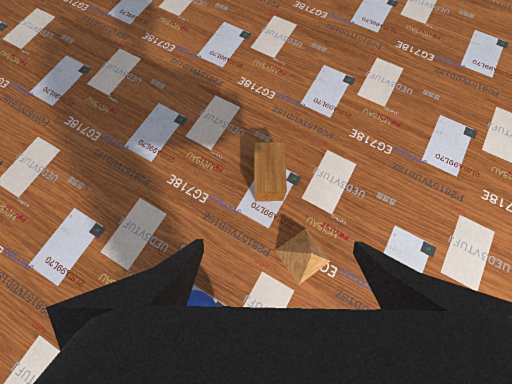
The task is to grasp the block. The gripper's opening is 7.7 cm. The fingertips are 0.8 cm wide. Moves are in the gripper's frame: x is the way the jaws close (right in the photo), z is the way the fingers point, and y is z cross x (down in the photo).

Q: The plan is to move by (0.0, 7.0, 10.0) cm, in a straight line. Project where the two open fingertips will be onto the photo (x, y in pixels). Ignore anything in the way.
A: (230, 254) and (307, 255)

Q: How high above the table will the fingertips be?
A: 2.3 cm

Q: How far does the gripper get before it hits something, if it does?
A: About 9.7 cm

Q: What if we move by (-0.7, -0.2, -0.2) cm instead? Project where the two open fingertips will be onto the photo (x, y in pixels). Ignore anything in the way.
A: (188, 243) and (341, 245)

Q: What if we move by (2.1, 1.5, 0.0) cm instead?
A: (244, 270) and (389, 273)
